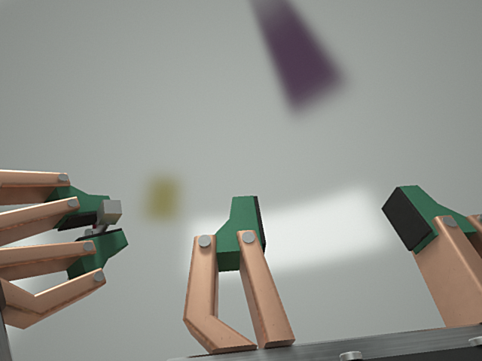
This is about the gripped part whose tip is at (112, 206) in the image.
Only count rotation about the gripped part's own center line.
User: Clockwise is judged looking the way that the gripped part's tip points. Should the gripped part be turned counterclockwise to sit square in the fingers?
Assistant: No

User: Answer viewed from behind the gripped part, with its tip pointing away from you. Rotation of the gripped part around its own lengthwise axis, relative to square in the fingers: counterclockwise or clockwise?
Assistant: Counterclockwise
